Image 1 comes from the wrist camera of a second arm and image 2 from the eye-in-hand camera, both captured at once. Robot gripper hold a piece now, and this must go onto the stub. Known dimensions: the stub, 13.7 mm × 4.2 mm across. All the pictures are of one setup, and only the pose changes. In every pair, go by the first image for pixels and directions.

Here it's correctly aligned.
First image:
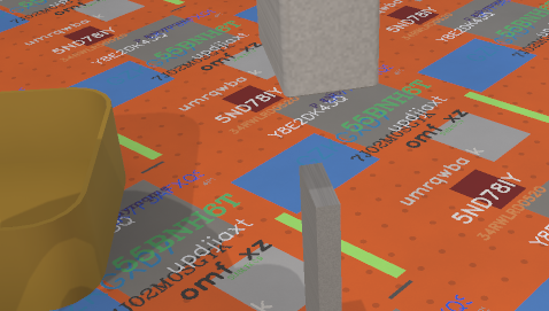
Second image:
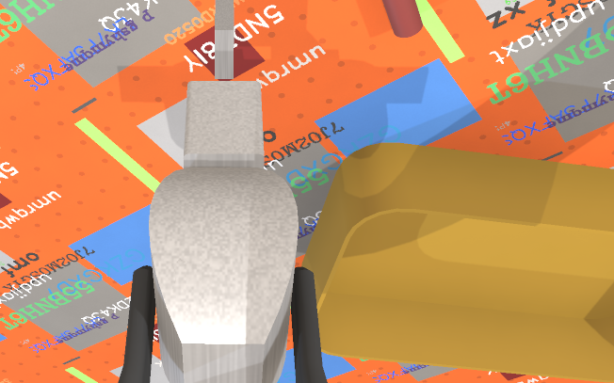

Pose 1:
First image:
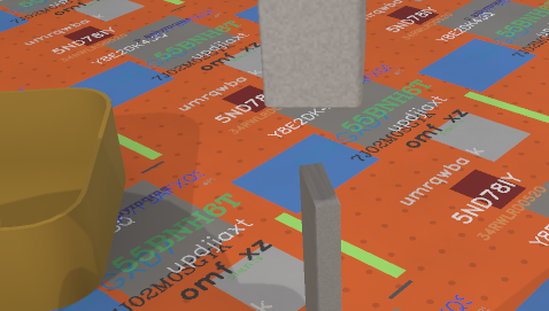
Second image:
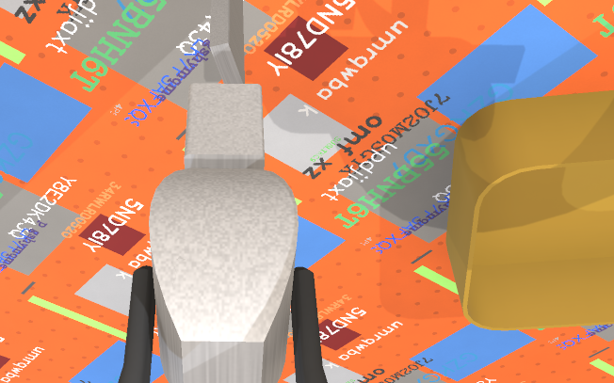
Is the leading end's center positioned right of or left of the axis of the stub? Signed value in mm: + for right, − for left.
0.4

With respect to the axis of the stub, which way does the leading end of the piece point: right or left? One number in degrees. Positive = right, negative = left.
0

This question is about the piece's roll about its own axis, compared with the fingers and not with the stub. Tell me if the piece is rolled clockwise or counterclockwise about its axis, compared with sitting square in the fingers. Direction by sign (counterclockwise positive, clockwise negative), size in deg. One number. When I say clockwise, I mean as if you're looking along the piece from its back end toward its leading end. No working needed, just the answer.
0

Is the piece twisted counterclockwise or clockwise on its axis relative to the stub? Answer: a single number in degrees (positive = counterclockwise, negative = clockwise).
-17
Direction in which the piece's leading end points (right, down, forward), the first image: [0.04, 0.77, 0.64]
